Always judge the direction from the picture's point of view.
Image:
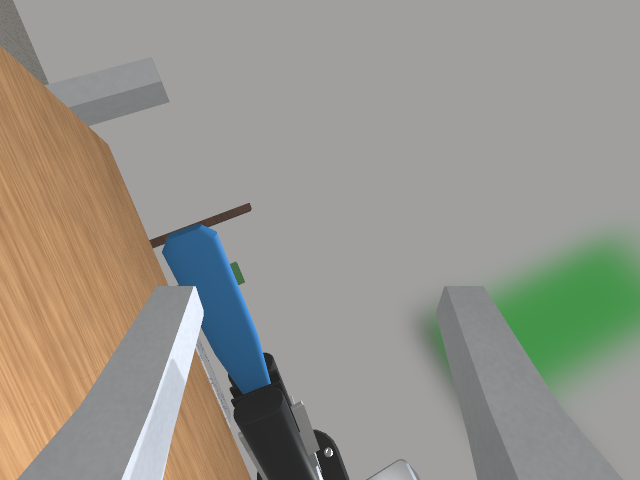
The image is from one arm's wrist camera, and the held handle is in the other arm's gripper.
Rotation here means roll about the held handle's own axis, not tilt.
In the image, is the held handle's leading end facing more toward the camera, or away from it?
Toward
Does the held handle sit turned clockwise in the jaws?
No
